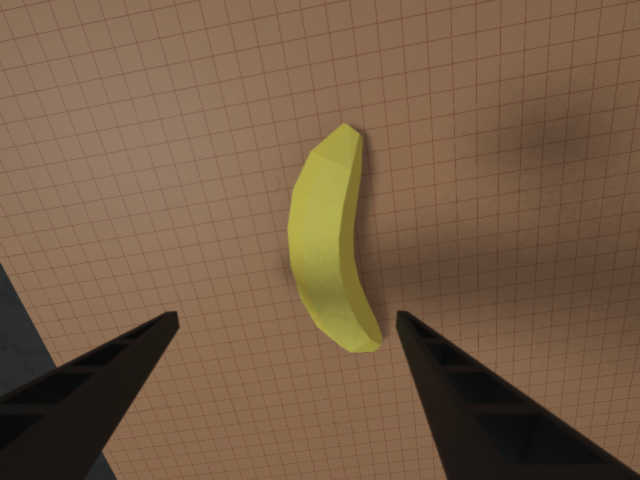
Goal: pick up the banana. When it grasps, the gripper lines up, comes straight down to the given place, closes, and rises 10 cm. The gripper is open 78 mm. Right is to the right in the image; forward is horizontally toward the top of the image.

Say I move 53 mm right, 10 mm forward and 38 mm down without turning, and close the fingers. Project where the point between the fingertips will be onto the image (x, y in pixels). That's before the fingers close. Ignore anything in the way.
[407, 256]

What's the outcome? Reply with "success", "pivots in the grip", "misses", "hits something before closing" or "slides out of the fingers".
hits something before closing

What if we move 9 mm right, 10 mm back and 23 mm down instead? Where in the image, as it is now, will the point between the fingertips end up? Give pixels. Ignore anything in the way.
[314, 310]

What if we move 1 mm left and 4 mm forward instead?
[284, 309]
